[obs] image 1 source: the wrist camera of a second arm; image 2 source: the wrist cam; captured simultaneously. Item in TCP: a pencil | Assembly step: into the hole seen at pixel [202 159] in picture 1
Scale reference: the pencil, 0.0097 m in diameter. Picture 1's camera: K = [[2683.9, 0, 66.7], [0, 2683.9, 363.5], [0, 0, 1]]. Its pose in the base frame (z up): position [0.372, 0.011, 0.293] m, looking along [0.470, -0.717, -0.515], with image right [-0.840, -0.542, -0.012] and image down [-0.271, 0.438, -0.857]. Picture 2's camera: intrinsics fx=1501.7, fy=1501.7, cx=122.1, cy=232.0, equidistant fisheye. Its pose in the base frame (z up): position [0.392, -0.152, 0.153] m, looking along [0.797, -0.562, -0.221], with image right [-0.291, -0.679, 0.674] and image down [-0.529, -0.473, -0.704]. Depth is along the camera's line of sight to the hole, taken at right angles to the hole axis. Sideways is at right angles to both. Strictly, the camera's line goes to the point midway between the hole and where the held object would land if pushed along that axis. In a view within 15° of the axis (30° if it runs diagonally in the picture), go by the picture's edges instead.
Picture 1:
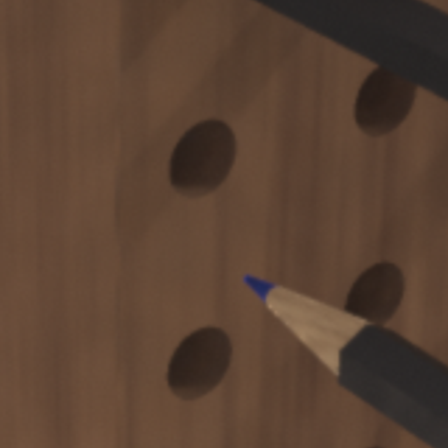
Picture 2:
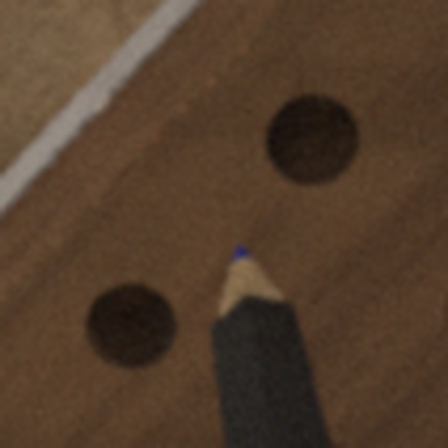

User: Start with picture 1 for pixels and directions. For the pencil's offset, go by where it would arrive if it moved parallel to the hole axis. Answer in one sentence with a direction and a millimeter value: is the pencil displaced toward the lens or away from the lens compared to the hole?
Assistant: It is displaced 9.1 mm away from the lens.

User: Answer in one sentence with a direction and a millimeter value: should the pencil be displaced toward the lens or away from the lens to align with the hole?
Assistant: It should be displaced 9.1 mm toward the lens.

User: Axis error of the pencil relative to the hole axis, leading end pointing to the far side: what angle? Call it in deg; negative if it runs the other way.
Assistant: -2

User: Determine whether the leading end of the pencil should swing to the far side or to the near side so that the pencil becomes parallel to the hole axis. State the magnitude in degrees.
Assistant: Far side, 2°
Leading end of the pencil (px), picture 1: (246, 277)
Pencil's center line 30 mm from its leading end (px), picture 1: (402, 381)
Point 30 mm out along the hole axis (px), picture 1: (352, 249)
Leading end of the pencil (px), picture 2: (240, 251)
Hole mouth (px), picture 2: (312, 140)
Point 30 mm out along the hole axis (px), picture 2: (353, 218)
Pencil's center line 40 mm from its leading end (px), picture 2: (274, 419)
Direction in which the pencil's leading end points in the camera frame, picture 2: [0.00, -0.35, 0.94]
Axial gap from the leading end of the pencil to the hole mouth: 9.1 mm
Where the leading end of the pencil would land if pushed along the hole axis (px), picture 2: (233, 226)
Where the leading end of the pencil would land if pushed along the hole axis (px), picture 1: (203, 250)

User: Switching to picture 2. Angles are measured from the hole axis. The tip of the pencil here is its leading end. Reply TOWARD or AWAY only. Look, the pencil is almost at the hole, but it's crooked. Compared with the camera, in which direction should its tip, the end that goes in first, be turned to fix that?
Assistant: AWAY

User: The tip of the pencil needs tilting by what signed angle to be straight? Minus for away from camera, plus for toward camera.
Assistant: -2°
